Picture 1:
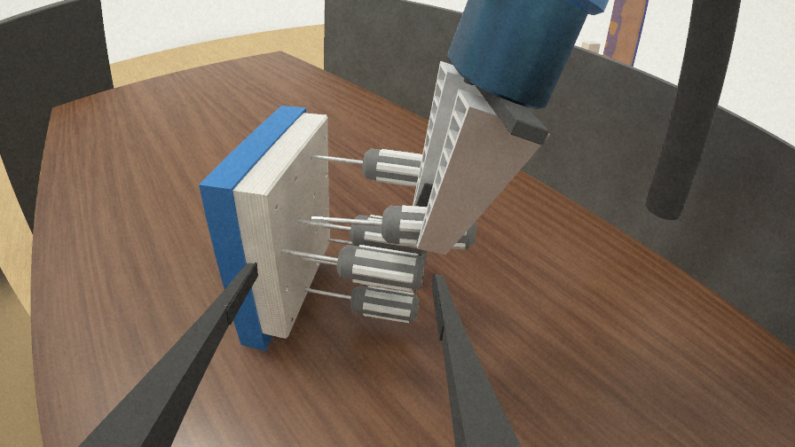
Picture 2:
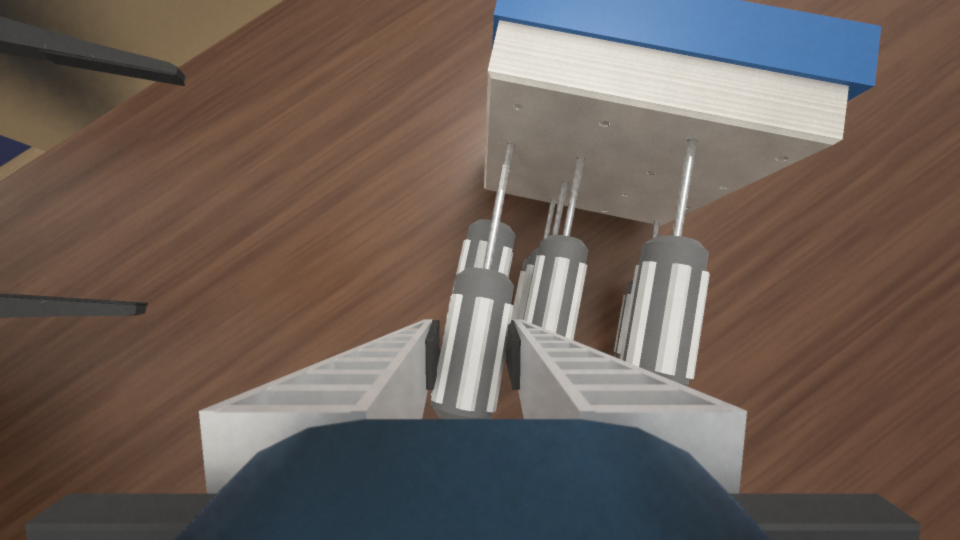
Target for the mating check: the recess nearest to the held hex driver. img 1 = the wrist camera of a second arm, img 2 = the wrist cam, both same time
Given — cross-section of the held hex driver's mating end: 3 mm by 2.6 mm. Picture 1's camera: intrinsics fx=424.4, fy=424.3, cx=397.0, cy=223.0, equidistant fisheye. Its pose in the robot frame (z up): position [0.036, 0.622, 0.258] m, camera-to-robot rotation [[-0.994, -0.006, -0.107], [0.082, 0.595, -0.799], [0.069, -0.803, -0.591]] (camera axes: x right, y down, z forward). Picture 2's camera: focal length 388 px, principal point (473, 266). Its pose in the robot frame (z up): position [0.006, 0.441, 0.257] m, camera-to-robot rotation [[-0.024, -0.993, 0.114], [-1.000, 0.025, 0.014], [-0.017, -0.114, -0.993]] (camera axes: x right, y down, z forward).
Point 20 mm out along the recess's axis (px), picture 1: (309, 212)
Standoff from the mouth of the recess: 21.0 mm
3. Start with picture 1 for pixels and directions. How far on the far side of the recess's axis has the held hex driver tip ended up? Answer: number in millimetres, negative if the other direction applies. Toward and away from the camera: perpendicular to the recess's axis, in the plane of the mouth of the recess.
2.7
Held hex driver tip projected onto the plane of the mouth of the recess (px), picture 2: (517, 113)
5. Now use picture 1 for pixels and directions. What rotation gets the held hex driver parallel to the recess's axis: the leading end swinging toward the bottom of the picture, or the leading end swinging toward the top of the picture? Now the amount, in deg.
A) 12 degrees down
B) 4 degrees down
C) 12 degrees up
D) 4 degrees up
D
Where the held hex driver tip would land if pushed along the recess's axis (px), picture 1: (277, 213)
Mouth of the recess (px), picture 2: (518, 106)
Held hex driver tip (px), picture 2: (505, 165)
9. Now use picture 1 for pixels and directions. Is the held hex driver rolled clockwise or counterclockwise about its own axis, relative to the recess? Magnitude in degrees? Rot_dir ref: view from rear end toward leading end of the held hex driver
Unclear from this view: somewhere between 38 degrees clockwise and 1 degree counterclockwise. A closer look or another angle would help.
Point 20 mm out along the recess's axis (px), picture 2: (506, 158)
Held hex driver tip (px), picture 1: (311, 218)
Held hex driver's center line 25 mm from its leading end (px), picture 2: (494, 230)
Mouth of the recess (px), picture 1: (276, 207)
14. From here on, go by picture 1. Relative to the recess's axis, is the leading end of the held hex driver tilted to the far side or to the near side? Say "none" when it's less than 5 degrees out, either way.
none
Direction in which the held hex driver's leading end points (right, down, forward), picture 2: [0.18, -0.97, 0.18]
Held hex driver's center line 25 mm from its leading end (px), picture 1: (355, 221)
